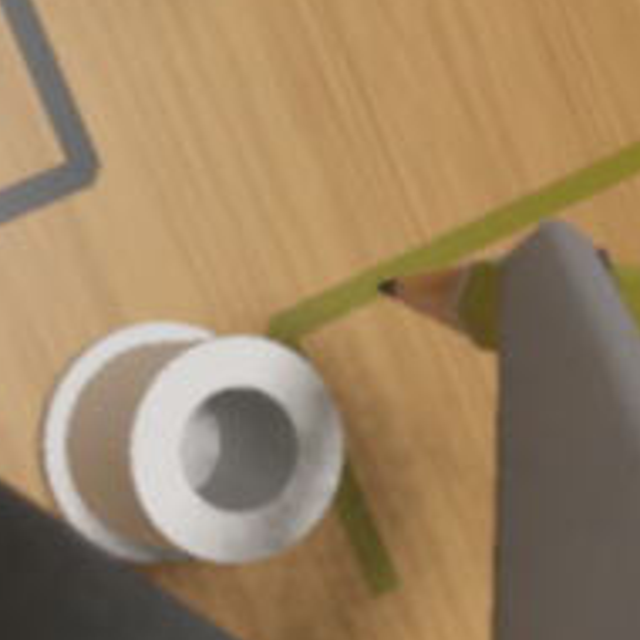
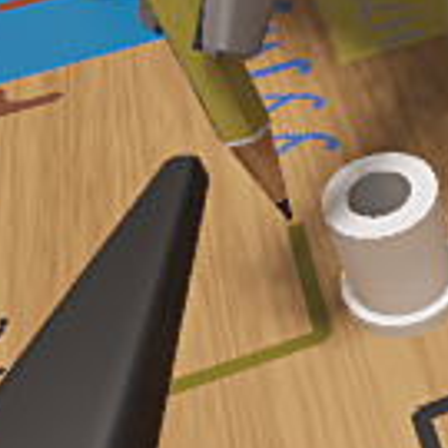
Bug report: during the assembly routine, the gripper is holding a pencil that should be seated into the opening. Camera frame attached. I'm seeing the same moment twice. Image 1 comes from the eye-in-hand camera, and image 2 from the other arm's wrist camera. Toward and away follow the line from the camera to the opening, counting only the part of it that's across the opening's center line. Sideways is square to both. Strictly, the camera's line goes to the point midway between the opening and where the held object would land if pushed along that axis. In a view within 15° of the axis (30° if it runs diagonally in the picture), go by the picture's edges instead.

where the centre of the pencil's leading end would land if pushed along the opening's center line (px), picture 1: [337, 291]
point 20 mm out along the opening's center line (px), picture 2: [356, 116]
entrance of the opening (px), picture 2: [379, 193]
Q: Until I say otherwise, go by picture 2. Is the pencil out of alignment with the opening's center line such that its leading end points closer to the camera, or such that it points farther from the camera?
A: closer
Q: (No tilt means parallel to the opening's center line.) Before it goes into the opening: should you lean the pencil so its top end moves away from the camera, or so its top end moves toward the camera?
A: toward
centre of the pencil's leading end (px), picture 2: [290, 218]
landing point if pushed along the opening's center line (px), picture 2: [306, 258]
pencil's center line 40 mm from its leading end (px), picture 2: [189, 18]
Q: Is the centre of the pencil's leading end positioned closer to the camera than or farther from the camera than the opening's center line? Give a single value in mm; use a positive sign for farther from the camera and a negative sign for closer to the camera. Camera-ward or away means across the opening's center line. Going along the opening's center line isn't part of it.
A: -9.9
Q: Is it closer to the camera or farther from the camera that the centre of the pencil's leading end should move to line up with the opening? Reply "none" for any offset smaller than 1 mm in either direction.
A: farther
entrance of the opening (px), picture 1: [239, 449]
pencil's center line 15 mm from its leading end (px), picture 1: [465, 297]
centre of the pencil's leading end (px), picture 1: [380, 286]
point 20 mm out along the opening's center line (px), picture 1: [315, 456]
